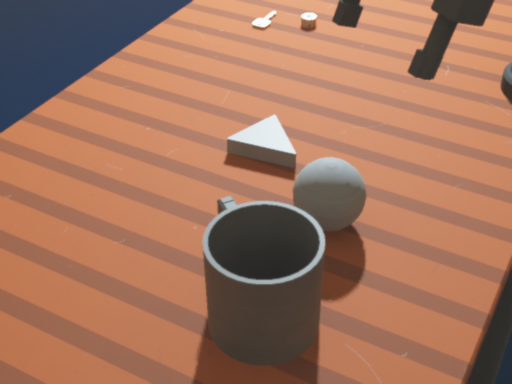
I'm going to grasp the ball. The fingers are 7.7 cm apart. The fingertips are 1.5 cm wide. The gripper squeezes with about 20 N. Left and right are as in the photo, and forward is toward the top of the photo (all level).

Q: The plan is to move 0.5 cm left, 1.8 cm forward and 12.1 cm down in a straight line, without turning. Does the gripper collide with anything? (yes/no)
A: no
